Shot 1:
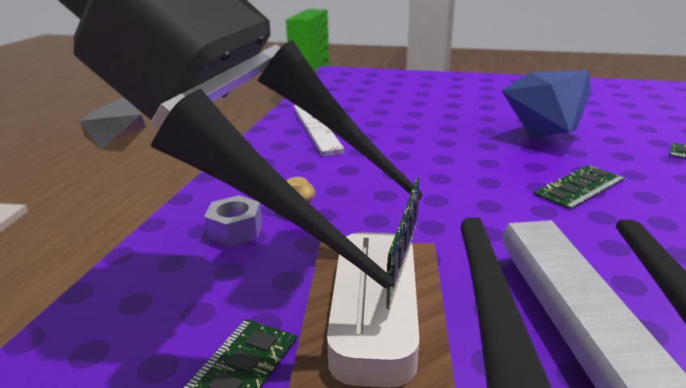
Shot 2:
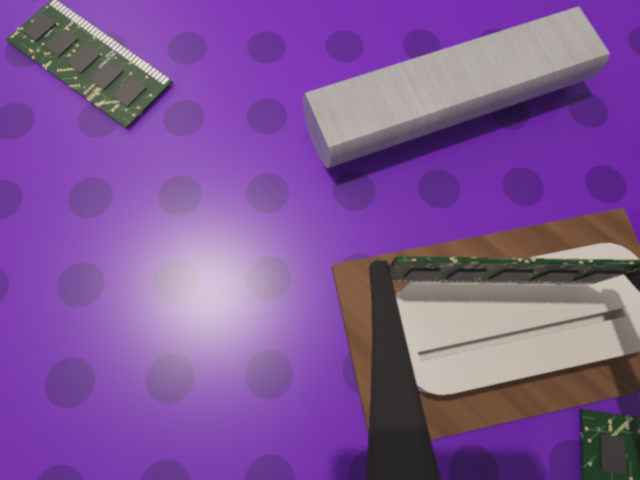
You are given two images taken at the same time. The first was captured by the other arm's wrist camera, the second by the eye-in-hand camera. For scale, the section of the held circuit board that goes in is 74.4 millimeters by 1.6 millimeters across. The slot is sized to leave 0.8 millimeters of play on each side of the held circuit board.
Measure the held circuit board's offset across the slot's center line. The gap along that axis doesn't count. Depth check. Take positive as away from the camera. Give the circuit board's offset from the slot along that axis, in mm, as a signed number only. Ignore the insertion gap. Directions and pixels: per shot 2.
-7.2
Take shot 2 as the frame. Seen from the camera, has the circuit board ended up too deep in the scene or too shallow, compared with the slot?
Too shallow
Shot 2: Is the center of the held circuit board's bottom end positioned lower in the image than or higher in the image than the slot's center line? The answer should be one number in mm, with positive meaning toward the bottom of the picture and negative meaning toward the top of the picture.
-20.9
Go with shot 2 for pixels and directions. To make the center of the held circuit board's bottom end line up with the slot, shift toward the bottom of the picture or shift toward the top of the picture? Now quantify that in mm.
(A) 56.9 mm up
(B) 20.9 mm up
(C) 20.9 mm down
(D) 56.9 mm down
C
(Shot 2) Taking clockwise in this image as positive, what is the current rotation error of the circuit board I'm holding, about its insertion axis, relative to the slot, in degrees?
+12°
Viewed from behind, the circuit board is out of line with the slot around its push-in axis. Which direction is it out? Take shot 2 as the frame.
Clockwise
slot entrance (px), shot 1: [363, 279]
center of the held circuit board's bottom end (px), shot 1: [403, 262]
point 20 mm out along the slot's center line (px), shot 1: [363, 245]
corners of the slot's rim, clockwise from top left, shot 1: [363, 237], [368, 237], [362, 333], [355, 333]
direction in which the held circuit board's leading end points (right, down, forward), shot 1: [0.02, 0.88, 0.47]
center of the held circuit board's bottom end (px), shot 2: [485, 281]
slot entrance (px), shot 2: [523, 334]
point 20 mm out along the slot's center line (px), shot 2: [553, 328]
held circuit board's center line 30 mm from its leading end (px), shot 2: [526, 260]
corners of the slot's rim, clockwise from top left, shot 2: [417, 351], [622, 308], [625, 316], [420, 361]
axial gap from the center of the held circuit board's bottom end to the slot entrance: 4.6 mm
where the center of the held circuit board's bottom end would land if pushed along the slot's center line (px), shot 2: [481, 283]
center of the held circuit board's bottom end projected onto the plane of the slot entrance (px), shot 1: [403, 269]
